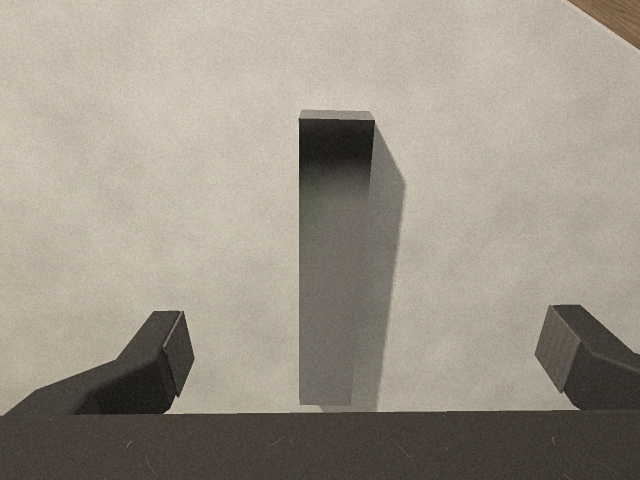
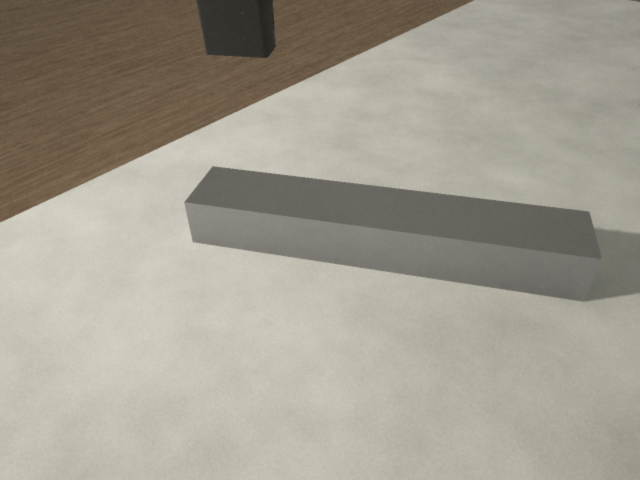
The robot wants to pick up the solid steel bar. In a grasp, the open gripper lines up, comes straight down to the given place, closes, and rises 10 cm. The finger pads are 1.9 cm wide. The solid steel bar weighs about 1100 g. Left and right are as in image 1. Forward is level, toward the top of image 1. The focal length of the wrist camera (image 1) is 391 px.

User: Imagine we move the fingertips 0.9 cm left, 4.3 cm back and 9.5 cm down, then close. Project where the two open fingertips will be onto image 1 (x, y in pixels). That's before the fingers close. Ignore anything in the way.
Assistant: [237, 281] and [422, 278]

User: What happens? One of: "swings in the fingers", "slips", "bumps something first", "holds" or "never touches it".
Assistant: holds

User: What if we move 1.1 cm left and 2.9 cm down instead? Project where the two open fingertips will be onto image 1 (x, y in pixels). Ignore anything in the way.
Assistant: [183, 281] and [469, 276]

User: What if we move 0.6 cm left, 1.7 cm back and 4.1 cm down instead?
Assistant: [213, 299] and [467, 295]

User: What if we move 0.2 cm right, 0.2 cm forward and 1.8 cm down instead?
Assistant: [209, 295] and [520, 290]

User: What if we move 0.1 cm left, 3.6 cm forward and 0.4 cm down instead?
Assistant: [171, 223] and [565, 215]

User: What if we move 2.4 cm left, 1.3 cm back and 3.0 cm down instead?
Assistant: [157, 308] and [431, 303]

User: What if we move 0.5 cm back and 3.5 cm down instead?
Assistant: [219, 283] and [492, 278]
